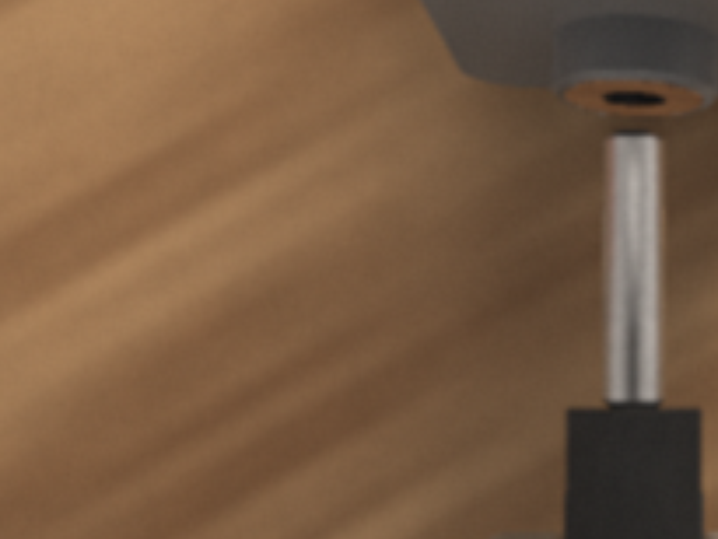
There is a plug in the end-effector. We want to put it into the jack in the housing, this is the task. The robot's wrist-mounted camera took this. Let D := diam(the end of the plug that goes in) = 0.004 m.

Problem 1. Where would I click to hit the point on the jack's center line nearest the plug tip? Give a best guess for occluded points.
[632, 133]
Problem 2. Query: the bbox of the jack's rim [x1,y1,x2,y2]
[601, 90, 666, 106]
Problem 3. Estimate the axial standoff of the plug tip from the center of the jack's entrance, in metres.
0.002
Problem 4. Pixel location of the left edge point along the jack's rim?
[601, 96]
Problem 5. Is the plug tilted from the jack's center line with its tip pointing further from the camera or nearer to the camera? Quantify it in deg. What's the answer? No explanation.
0°
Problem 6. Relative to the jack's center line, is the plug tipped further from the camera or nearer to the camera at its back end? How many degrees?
0°
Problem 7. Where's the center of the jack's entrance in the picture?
[633, 98]
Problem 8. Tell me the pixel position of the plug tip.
[633, 133]
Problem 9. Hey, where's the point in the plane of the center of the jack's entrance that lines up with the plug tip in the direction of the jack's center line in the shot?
[635, 98]
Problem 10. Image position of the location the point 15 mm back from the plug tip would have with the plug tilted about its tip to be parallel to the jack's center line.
[623, 362]
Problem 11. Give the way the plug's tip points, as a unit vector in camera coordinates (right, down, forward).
[0.00, -1.00, 0.08]
